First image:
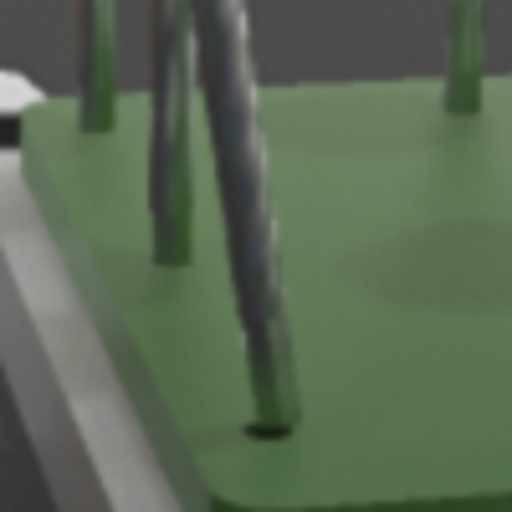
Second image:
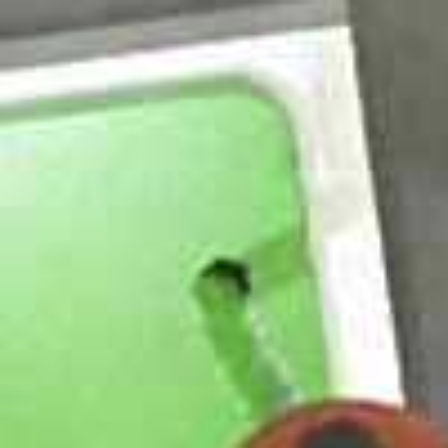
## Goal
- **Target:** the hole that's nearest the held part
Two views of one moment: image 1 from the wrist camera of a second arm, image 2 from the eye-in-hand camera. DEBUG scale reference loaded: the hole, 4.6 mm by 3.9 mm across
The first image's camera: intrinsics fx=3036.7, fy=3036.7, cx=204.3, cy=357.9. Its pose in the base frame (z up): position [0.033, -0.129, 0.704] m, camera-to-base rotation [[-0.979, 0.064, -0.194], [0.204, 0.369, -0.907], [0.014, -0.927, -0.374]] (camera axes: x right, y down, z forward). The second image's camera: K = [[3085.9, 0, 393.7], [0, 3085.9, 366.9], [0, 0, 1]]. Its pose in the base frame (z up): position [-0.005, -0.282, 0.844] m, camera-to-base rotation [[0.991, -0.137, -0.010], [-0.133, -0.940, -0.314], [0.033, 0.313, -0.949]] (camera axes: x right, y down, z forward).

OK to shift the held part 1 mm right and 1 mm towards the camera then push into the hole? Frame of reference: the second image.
No. Swing the held part's back end 9 degrees left and 3 degrees away from the camera, pivoting on its tip. Turn it 3 degrees counterclockwise, as seen from its back end. Then make that move, and push it straight in.
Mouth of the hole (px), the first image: x=268, y=430
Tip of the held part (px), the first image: x=279, y=420
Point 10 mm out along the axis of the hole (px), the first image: x=271, y=317
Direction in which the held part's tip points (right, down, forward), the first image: [0.14, 0.90, 0.41]
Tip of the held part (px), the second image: x=213, y=296
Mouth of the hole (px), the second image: x=225, y=282
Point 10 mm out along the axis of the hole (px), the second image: x=222, y=319
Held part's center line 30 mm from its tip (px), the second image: x=271, y=404
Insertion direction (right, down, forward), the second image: [-0.03, -0.31, 0.95]
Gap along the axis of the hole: 0 mm
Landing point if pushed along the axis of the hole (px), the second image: x=213, y=294
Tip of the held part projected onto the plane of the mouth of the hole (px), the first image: x=278, y=425

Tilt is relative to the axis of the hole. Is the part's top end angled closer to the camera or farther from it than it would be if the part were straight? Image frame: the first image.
It's angled closer to the camera.

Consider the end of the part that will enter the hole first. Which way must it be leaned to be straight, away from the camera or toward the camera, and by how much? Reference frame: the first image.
Toward the camera, 3°
